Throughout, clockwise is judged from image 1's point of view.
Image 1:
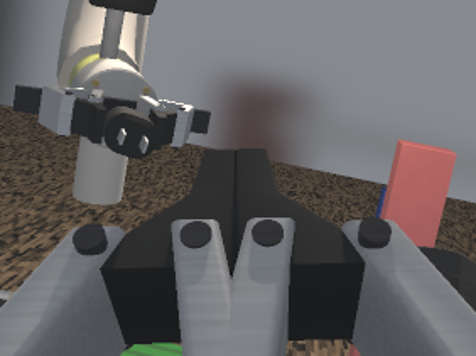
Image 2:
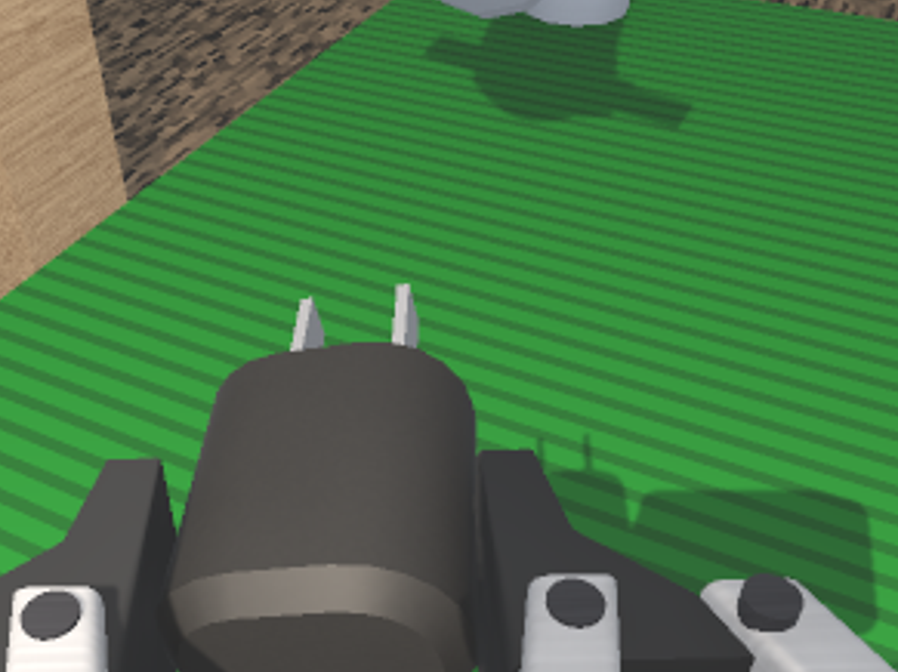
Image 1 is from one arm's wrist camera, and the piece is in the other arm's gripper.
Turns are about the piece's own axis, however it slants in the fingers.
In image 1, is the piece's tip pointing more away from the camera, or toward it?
Toward
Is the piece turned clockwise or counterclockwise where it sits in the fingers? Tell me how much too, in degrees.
Clockwise, 13 deg
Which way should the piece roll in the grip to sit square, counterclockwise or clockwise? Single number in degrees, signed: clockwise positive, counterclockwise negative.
-13
